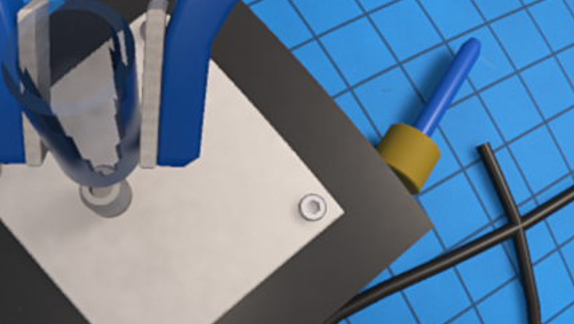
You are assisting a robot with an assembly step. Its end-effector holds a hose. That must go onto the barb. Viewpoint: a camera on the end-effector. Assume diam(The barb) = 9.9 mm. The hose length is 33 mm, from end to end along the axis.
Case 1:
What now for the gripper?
Swing the hose's top 3 degrees left and 4 degrees down in the image, pivoting on its lower end. Move the hose 4.1 mm left and 1.3 mm down in the image. Then push it straight on.
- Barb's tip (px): x=100, y=185
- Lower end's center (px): x=99, y=145
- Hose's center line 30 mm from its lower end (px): x=71, y=65
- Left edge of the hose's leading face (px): x=55, y=147

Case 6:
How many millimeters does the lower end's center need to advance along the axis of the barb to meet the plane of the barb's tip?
Can't tell exactly when looking along the axis: about 27 to 40 mm. A side view would settle it.
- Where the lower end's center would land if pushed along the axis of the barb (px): x=121, y=178
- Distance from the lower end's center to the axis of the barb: 4.3 mm
